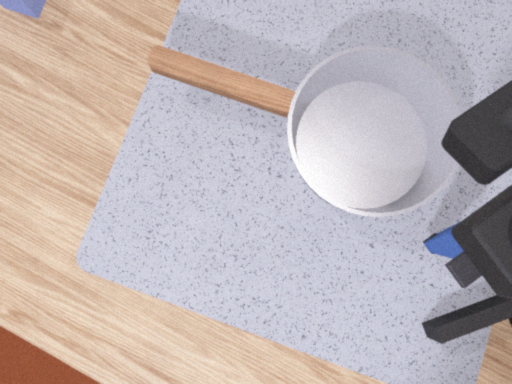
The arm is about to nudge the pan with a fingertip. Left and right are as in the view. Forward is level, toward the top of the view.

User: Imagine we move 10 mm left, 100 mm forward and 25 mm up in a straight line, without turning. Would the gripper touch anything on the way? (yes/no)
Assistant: yes
